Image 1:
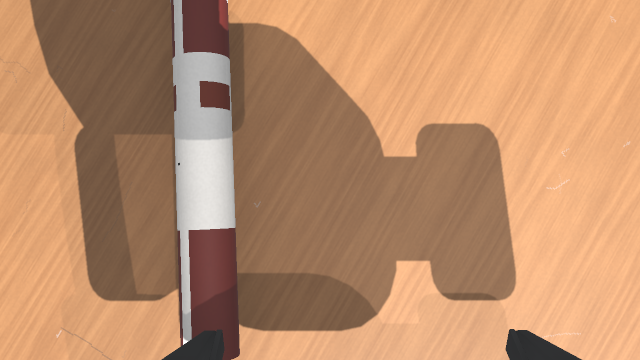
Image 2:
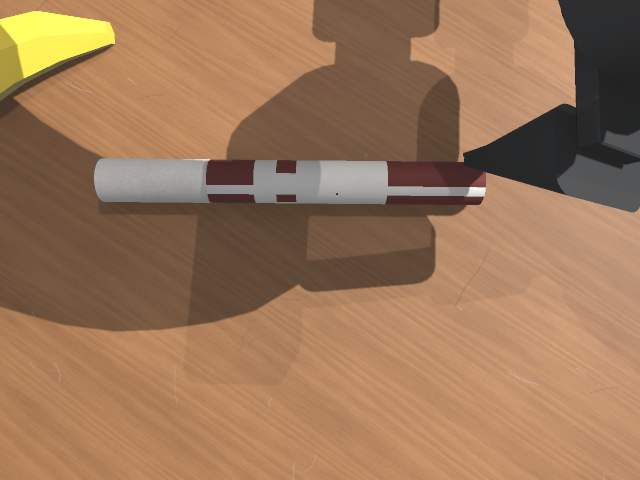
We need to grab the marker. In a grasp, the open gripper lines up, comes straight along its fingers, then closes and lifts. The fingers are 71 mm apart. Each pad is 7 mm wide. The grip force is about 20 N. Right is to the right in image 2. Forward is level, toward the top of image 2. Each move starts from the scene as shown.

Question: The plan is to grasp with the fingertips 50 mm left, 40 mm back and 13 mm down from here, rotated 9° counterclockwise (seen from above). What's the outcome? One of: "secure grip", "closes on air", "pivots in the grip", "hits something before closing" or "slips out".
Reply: secure grip

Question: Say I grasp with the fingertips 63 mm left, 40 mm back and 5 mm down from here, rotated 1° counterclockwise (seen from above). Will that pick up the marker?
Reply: No.

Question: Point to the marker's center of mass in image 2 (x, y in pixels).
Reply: [290, 181]

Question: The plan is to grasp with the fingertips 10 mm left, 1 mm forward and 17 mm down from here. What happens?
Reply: A finger hits the marker on the way in.

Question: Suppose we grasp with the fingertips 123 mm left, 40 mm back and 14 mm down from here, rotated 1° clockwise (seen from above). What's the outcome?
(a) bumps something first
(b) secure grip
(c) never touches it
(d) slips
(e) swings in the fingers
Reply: b

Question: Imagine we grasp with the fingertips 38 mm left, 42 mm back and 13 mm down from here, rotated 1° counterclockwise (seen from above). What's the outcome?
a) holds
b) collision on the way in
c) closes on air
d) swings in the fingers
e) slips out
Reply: a

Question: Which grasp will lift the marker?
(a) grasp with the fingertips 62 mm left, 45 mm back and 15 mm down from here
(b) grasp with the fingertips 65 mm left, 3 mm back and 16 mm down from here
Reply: (a)

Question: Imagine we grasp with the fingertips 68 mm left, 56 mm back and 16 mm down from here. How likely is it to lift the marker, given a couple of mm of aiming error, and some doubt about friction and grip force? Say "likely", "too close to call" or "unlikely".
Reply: likely

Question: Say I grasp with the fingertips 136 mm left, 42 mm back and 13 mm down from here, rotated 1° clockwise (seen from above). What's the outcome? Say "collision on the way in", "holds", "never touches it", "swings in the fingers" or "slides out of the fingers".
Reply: holds
